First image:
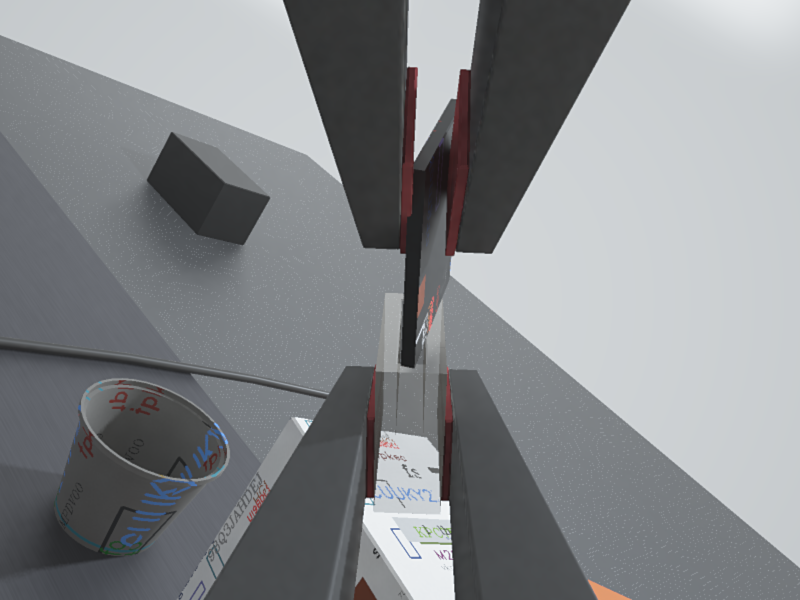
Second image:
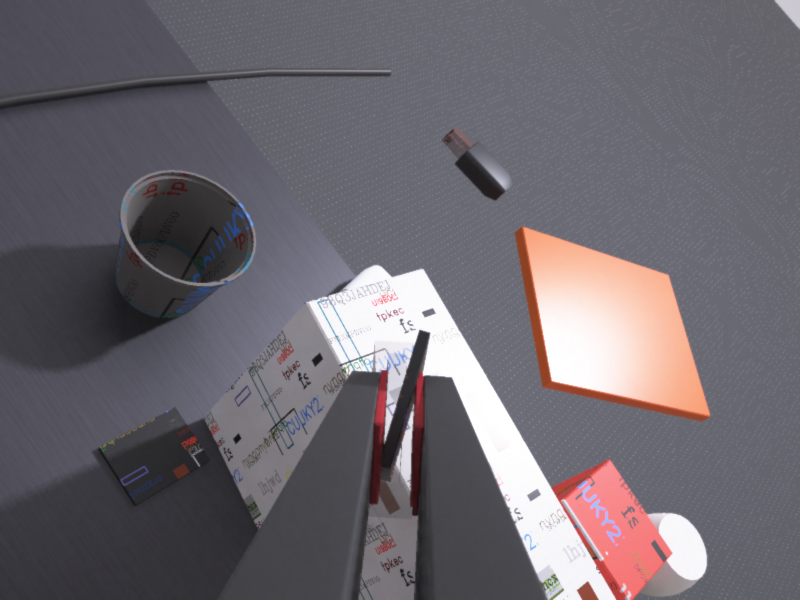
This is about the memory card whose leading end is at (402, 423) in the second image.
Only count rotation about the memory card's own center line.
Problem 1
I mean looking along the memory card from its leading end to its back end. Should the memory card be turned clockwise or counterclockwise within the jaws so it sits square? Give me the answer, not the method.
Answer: Clockwise
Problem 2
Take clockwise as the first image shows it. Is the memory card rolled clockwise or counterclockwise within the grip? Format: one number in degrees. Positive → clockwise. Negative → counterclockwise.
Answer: 13.2
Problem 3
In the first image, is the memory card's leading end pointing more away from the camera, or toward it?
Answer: Away
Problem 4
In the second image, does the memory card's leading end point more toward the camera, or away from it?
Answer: Away
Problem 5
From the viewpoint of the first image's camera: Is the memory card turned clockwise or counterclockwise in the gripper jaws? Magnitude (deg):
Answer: Clockwise, 13.2°
